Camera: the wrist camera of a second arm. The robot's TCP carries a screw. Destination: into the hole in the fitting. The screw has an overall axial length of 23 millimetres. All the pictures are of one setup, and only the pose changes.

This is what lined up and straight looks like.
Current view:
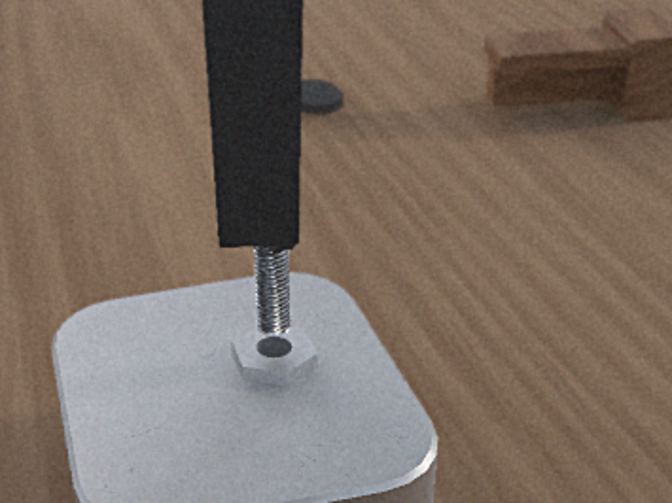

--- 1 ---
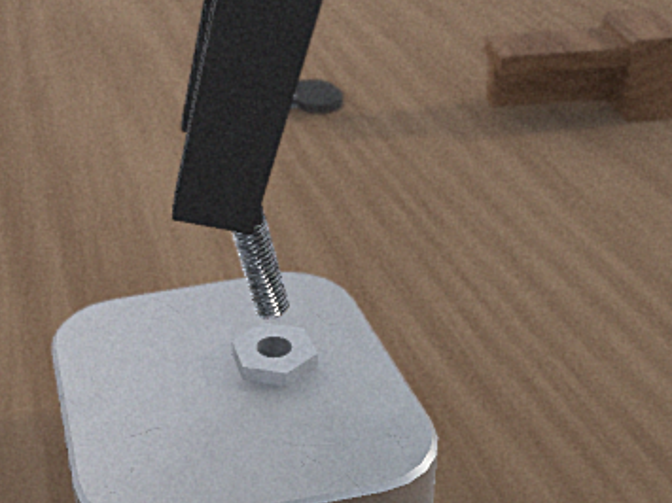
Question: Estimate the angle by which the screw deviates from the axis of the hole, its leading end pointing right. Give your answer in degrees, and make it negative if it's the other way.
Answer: 12

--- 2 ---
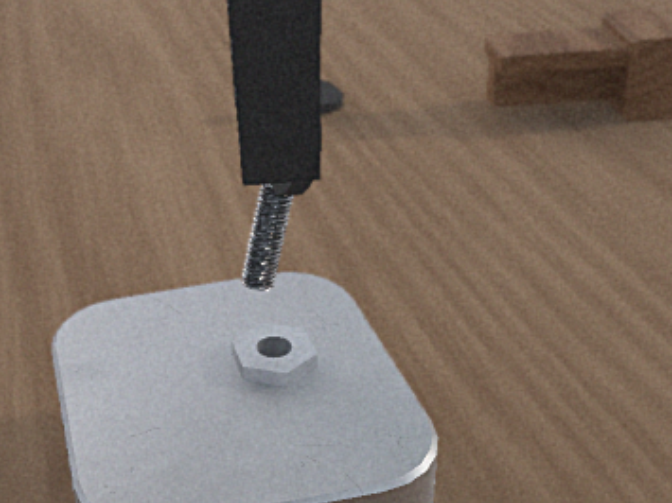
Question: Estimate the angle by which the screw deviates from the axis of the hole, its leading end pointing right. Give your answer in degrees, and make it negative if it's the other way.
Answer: -13

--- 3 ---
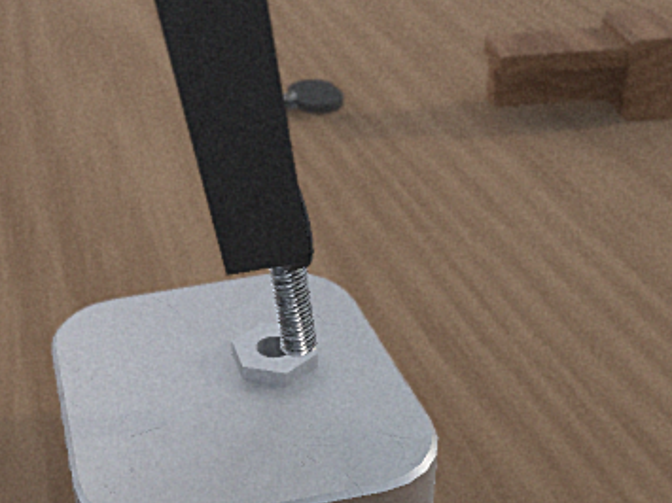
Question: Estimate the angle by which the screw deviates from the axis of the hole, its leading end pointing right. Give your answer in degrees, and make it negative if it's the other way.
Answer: 6

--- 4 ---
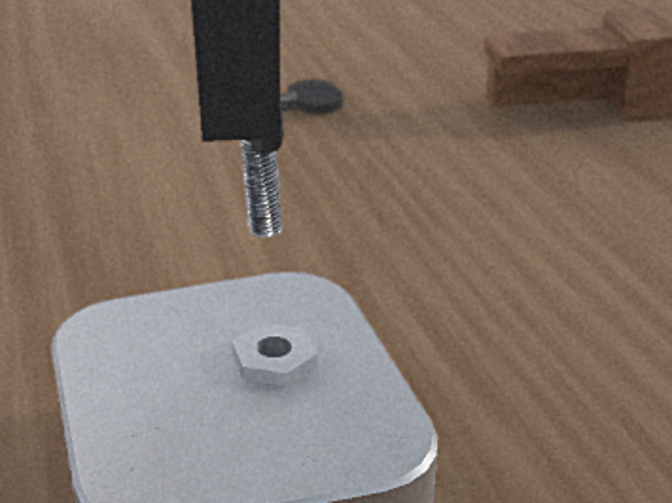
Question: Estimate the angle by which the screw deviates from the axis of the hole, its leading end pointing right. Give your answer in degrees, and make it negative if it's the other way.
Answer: 3

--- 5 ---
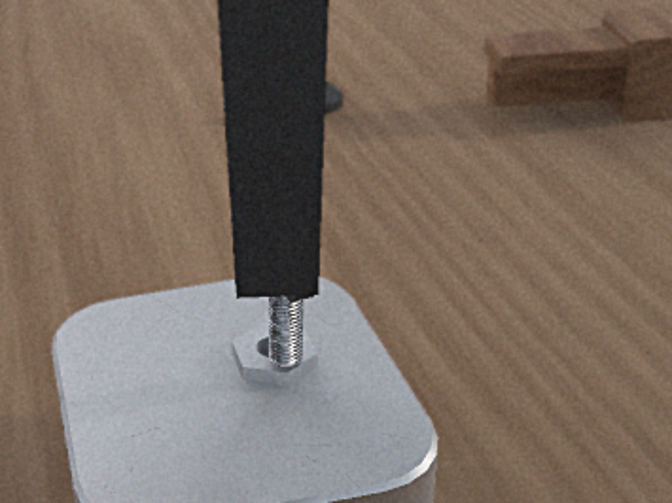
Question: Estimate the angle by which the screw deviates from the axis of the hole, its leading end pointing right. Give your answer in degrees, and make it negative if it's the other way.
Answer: -1

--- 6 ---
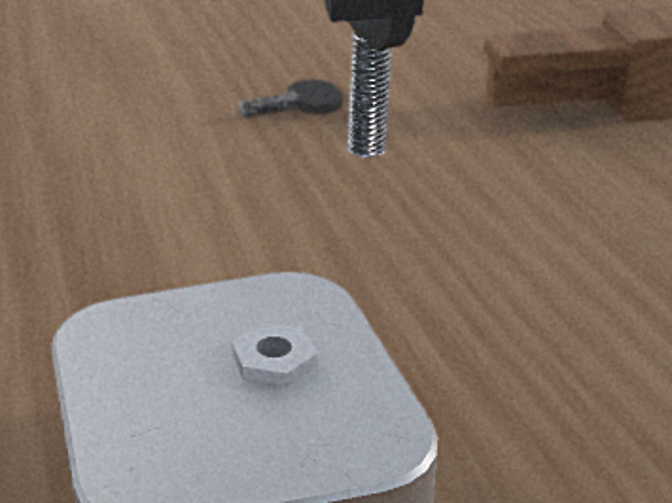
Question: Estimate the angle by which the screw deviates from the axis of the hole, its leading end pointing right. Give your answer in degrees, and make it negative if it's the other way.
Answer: -2

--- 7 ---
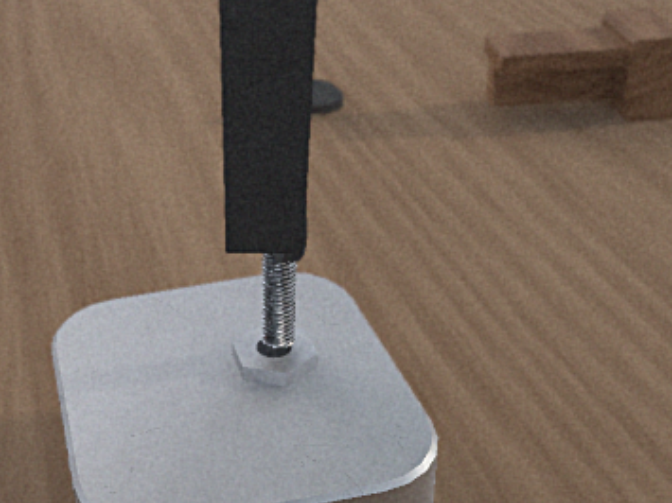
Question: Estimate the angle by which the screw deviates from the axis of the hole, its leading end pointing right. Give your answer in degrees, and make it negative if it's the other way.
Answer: -2
